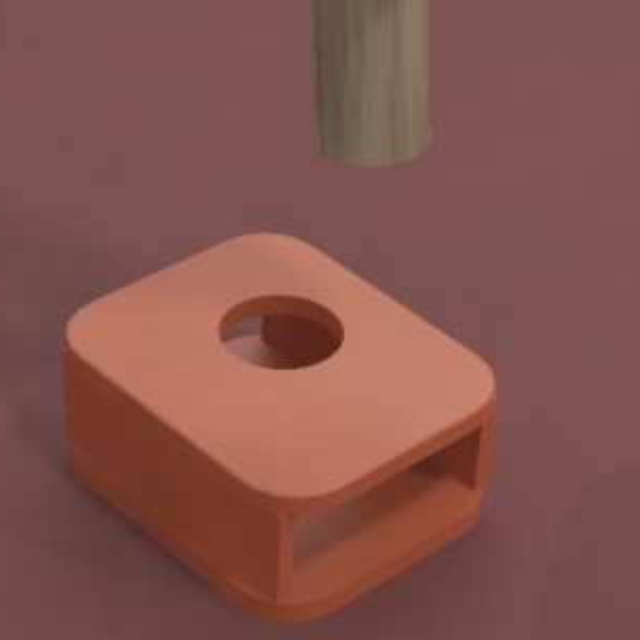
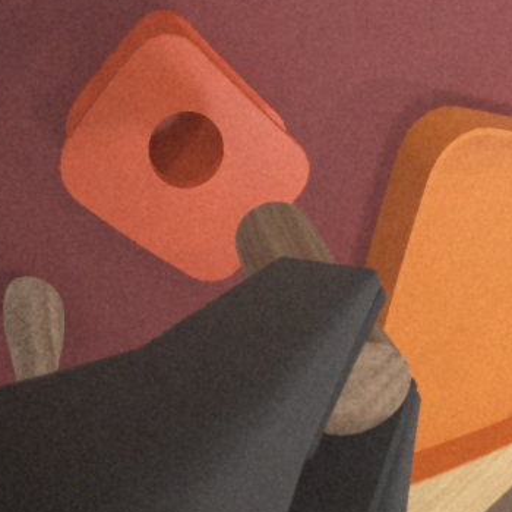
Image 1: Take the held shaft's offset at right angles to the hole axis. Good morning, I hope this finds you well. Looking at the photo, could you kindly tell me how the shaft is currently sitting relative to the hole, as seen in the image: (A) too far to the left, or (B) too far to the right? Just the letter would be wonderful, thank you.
B
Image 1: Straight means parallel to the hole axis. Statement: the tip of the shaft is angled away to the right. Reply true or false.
true
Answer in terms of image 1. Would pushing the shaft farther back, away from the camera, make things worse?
No
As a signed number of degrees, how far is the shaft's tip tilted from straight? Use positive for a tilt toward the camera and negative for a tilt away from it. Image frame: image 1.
+6°
